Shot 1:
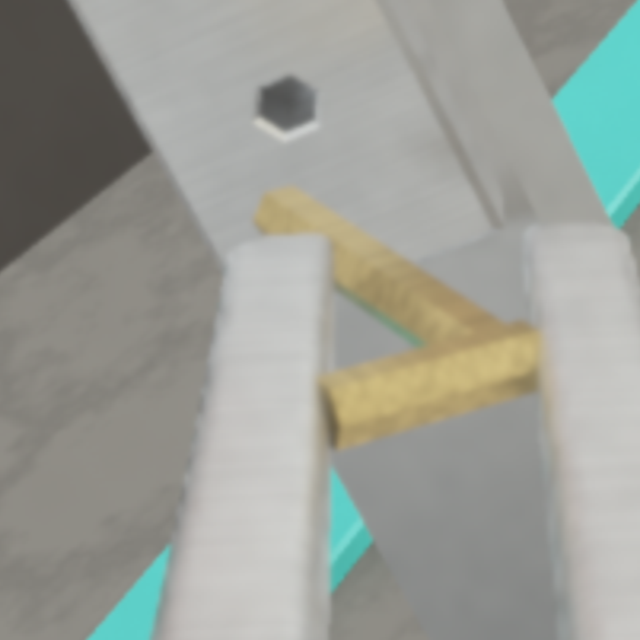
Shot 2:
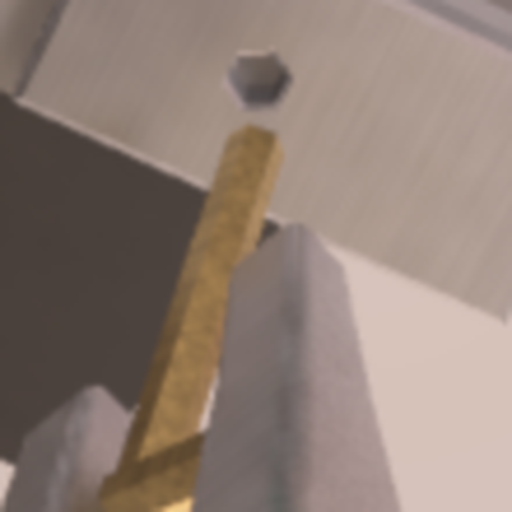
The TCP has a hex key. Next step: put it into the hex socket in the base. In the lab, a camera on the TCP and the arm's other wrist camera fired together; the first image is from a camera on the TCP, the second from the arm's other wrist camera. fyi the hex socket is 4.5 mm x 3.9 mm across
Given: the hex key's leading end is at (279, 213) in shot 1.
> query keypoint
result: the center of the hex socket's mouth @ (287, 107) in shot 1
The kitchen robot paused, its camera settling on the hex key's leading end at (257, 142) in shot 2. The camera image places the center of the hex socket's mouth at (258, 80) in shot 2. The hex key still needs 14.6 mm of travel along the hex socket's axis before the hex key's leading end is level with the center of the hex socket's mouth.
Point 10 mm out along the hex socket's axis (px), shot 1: (283, 177)
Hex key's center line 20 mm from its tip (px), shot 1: (414, 304)
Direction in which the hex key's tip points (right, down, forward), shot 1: [-0.49, -0.13, 0.86]
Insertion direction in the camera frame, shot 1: [-0.06, -0.35, 0.94]
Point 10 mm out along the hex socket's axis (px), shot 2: (257, 123)
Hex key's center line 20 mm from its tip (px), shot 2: (186, 359)
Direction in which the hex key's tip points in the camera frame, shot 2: [0.19, -0.68, 0.71]
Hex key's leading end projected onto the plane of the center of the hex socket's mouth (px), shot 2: (259, 79)
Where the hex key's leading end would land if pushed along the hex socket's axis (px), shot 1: (286, 108)
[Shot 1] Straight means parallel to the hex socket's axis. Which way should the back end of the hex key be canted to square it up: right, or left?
It should be canted left.
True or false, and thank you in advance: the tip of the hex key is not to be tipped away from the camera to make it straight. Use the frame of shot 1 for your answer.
True
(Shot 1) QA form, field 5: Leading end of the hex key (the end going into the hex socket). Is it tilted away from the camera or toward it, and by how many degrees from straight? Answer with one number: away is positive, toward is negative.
14°
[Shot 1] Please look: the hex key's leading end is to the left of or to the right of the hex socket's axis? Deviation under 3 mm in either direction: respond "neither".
neither
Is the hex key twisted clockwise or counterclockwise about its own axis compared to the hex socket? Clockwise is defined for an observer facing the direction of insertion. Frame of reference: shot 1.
Clockwise
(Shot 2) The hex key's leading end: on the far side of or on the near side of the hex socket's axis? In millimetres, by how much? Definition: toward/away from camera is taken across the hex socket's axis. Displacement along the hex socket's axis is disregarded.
0.2 mm to the near side
